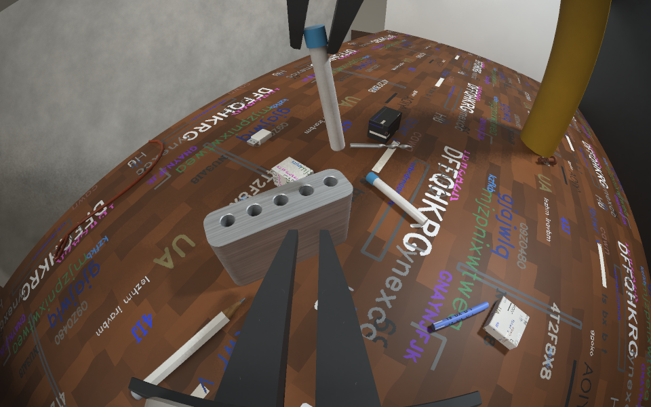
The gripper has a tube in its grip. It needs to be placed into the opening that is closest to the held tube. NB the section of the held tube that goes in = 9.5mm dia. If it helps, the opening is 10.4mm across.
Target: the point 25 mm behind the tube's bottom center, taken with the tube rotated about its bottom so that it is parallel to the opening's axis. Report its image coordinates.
x=339, y=113
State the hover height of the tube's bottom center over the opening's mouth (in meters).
0.0305
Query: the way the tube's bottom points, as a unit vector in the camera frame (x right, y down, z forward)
[0.18, 0.64, 0.74]
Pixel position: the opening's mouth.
x=330, y=181
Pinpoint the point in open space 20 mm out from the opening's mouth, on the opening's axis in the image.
x=331, y=159
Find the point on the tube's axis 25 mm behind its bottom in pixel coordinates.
x=331, y=114
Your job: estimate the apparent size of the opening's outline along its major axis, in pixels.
14
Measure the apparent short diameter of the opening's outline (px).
10
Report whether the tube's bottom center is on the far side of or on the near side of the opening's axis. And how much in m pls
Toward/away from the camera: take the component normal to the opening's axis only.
0.0008 m to the far side
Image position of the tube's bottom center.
x=338, y=147
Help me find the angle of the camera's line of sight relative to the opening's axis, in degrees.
46.3
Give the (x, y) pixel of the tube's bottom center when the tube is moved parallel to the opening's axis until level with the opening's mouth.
x=336, y=180
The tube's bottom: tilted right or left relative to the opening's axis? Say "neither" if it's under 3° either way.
Right
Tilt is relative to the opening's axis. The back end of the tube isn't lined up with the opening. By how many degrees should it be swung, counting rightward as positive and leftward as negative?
+10.9°
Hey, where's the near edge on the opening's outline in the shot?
x=330, y=186
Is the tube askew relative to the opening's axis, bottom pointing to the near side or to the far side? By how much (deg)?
0.9° to the far side
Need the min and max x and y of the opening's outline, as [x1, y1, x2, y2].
[323, 176, 337, 186]
